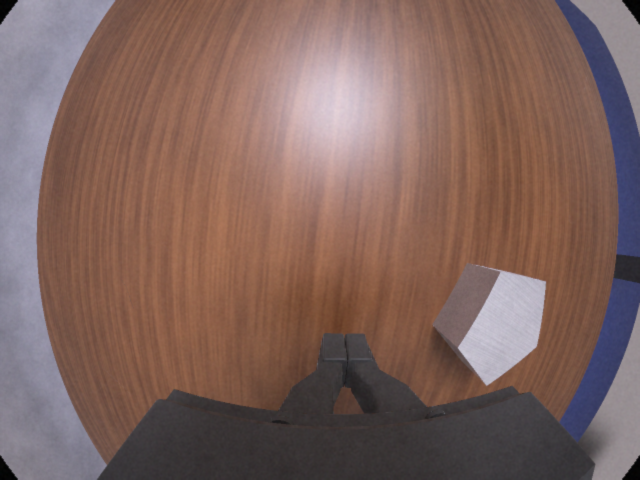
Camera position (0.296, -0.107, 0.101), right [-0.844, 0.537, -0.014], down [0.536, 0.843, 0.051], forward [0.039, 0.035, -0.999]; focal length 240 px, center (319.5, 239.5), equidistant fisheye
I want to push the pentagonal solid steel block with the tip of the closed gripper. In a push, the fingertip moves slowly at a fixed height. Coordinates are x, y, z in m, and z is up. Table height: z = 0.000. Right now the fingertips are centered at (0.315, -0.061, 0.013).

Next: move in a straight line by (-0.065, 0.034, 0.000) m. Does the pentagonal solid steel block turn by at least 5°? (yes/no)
no

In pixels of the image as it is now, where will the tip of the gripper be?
(492, 318)

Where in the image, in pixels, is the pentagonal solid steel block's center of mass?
(494, 320)

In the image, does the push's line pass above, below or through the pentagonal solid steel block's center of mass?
Through it

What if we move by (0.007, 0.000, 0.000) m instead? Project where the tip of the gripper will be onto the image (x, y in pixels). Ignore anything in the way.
(327, 355)

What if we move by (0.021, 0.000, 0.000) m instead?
(300, 369)
